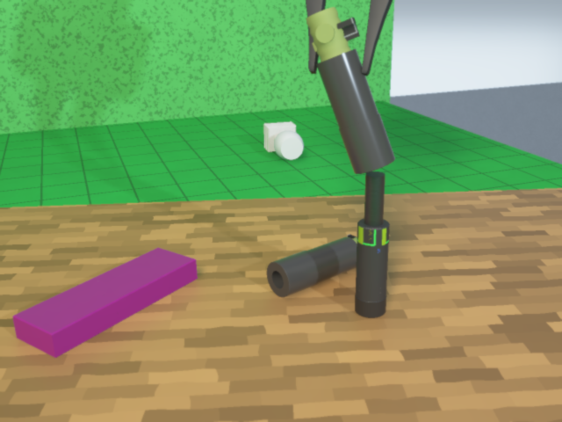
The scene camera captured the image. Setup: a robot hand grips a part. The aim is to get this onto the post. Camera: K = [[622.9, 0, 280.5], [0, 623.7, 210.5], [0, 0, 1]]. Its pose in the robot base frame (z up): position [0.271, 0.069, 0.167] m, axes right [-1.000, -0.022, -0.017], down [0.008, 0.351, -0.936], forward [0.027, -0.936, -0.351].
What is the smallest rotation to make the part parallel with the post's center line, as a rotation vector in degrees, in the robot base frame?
[-8, -20, 0]
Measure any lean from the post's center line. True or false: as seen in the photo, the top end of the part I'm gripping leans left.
True
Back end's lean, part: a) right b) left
b
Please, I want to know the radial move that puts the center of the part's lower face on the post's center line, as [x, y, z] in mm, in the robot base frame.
[-0.6, -1.4, 0.0]
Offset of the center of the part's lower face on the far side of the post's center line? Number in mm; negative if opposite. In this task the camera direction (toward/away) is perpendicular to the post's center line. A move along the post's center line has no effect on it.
-1.4
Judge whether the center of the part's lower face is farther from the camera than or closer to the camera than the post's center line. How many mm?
1.4 mm closer
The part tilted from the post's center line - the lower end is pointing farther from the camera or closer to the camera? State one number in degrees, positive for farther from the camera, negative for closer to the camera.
-6
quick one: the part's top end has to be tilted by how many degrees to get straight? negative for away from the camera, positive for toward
+6°
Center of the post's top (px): [375, 174]
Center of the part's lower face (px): [374, 166]
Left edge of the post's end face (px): [365, 173]
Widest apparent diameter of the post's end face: 20 px
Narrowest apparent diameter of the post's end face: 6 px
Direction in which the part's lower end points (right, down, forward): [0.36, 0.91, 0.19]
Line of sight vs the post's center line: 73°
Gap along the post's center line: 4.4 mm
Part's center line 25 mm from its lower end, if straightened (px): [376, 115]
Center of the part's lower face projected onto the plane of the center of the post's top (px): [374, 174]
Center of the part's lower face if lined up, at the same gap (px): [375, 165]
